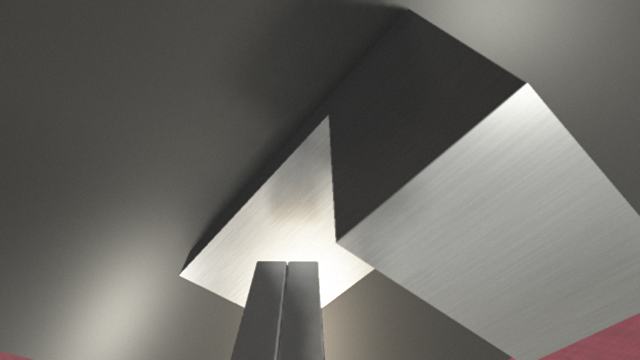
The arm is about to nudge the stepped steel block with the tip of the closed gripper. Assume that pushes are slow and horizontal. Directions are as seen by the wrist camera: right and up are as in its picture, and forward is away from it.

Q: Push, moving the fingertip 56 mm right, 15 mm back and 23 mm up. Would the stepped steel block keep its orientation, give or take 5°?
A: No
